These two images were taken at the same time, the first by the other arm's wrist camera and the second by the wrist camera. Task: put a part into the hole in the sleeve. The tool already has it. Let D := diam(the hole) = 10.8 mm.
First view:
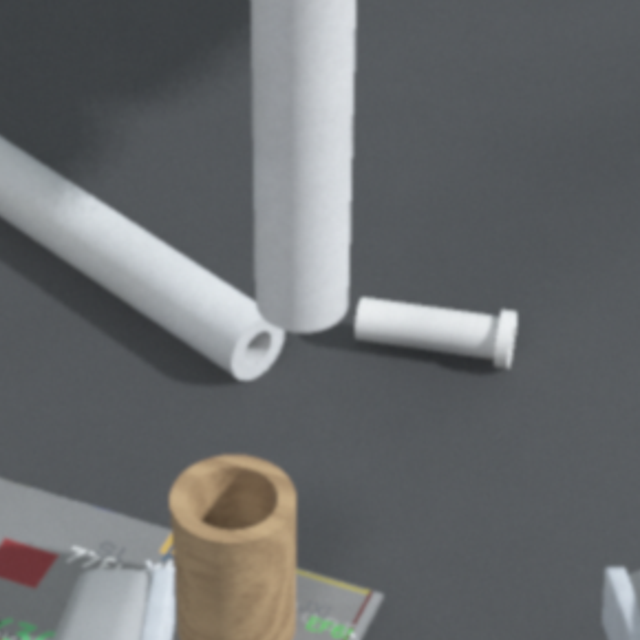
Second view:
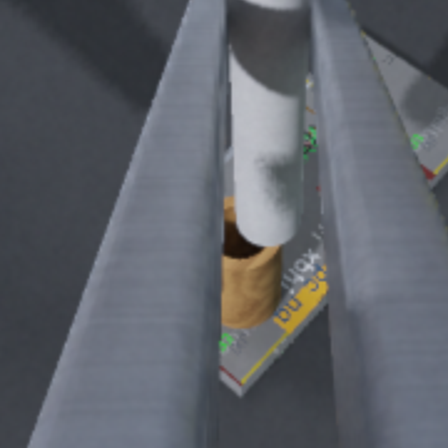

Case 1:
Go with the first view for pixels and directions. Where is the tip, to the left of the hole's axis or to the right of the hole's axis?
right
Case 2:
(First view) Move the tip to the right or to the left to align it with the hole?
left
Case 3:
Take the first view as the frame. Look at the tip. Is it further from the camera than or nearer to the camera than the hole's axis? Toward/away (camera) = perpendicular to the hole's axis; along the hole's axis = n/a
further
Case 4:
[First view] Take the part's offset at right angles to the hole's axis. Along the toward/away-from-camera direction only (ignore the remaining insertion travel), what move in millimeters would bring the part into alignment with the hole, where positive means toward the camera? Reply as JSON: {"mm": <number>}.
{"mm": 8}
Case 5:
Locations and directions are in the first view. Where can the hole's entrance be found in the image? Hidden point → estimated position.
(232, 498)
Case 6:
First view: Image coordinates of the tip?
(301, 303)
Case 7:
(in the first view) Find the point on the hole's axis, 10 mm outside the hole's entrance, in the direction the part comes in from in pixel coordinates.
(231, 435)
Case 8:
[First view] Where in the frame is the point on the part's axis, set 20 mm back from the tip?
(302, 155)
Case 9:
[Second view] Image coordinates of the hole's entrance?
(240, 231)
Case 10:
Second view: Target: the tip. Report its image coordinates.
(268, 216)
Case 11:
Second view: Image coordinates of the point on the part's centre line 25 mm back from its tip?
(268, 128)
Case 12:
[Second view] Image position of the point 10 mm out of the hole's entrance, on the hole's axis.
(239, 202)
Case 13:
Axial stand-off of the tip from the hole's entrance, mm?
23 mm
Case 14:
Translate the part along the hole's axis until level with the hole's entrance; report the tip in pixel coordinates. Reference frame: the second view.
(268, 285)
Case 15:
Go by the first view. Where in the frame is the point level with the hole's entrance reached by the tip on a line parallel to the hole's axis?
(301, 451)
